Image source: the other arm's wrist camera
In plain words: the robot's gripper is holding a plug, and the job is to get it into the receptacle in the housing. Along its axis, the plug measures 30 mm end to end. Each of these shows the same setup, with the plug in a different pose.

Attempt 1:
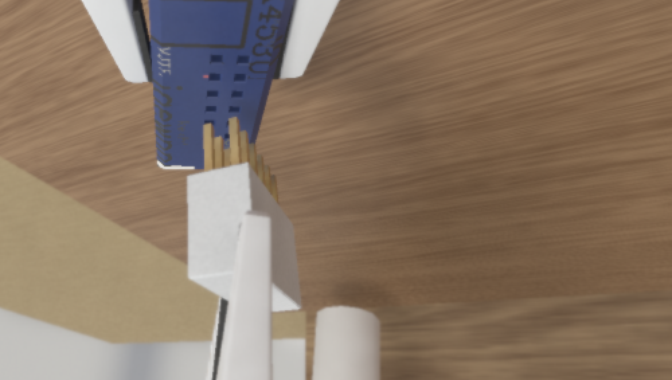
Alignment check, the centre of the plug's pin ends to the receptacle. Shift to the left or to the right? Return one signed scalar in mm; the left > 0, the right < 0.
3.4
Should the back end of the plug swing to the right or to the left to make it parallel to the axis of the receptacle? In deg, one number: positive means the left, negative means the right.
0
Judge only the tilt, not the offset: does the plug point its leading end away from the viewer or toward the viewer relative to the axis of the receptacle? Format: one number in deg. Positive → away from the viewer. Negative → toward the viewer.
-3
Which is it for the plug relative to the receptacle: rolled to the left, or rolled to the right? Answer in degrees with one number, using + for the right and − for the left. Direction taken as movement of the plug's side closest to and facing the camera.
-26
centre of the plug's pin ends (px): [243, 153]
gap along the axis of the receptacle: 10.5 mm

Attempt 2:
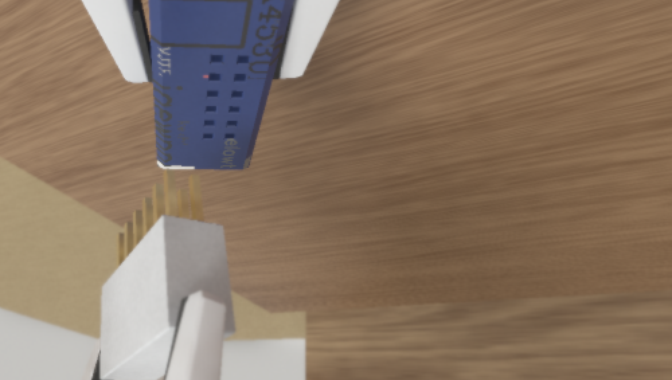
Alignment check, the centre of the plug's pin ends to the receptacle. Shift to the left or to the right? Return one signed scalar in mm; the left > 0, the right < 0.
-14.6
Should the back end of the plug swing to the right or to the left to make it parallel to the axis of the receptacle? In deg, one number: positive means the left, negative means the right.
4
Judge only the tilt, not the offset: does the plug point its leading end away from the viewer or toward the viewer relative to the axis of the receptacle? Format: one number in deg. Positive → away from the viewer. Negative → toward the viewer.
5
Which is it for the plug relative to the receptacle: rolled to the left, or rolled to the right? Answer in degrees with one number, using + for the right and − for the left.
25
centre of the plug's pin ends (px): [154, 208]
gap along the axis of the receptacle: 21.8 mm

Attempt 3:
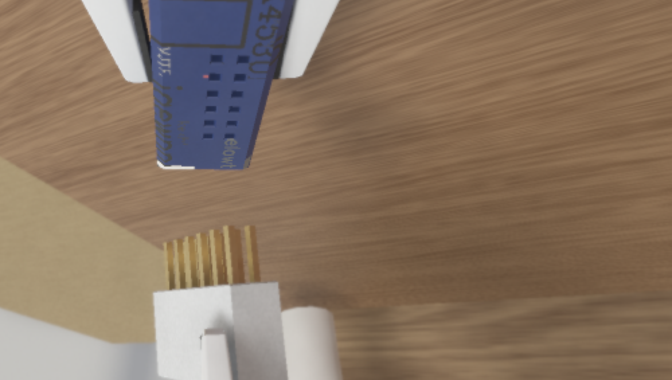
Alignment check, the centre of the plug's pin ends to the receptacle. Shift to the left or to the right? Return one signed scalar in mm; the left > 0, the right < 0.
-5.1
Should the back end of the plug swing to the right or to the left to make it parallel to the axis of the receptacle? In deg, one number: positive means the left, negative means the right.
3
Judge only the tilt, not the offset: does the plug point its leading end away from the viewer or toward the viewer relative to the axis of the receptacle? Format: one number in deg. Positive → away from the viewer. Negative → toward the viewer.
-17
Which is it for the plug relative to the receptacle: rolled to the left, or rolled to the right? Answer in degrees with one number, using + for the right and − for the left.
28
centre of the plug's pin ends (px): [205, 234]
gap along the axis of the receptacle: 23.9 mm
